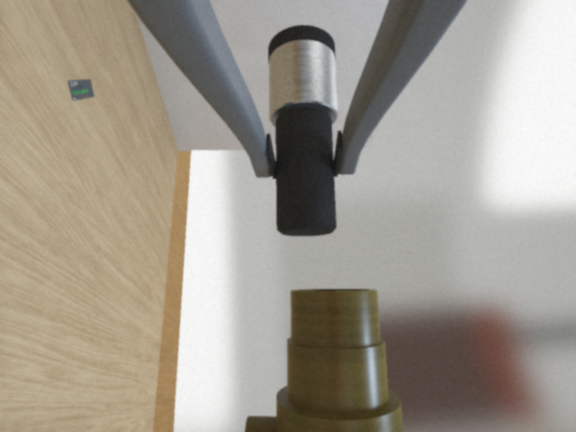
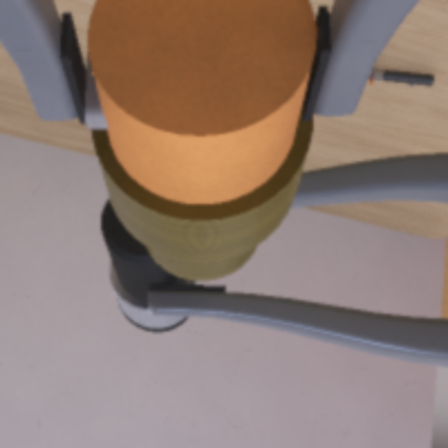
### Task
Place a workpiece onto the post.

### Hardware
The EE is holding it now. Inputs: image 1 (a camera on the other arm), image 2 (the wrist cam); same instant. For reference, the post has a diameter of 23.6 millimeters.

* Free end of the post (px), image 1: (306, 232)
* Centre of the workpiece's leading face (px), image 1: (333, 289)
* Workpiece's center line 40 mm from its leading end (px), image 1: (337, 420)
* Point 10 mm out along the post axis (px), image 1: (307, 258)
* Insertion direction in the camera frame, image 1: [-0.02, -0.98, 0.19]
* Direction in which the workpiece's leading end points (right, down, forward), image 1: [-0.01, -0.98, 0.18]
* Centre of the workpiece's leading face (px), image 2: (201, 222)
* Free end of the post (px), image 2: (143, 219)
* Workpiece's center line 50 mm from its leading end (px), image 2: (201, 133)
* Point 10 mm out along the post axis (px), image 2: (141, 206)
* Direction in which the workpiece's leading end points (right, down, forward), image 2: [0.08, 0.34, 0.94]
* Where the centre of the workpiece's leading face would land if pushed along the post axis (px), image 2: (201, 249)
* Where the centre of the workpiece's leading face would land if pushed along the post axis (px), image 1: (330, 225)
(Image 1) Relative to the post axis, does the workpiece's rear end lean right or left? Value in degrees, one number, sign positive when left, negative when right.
0
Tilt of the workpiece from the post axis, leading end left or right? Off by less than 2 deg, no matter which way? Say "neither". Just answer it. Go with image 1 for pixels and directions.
neither
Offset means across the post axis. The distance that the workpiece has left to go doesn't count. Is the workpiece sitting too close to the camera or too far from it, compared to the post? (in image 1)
Too close
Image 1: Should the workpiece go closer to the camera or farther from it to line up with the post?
Farther
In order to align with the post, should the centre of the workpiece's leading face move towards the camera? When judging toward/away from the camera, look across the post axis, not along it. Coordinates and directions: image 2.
No
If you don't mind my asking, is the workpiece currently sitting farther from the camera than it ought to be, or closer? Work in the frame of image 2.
closer
